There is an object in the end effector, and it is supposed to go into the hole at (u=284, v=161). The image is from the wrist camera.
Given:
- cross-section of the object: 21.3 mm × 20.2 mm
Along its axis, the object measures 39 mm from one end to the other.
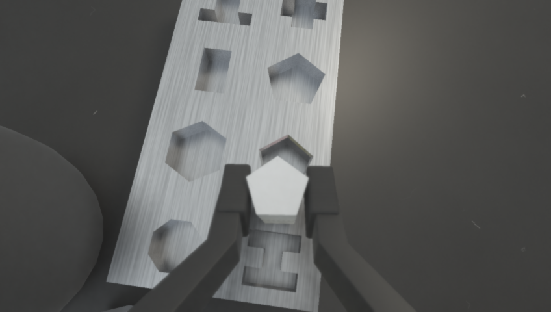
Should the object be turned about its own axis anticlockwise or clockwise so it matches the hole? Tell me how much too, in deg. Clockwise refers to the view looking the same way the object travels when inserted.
Clockwise, 6°
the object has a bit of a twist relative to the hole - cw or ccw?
ccw
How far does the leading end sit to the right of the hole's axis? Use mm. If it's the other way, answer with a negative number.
-2.4
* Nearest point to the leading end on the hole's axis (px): (284, 160)
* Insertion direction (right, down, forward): [0.00, 0.29, 0.96]
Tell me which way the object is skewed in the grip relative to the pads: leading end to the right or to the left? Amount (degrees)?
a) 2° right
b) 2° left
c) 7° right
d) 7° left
a
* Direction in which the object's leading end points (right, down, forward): [0.04, 0.29, 0.96]
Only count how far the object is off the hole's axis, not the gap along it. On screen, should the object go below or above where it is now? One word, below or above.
above
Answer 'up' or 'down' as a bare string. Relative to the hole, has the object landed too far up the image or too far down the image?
down
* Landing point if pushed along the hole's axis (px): (279, 204)
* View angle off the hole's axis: 16°
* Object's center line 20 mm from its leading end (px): (278, 196)
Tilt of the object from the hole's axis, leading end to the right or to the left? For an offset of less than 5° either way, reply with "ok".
ok
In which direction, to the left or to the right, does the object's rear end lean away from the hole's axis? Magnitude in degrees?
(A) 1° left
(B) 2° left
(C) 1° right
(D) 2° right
B
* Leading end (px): (280, 203)
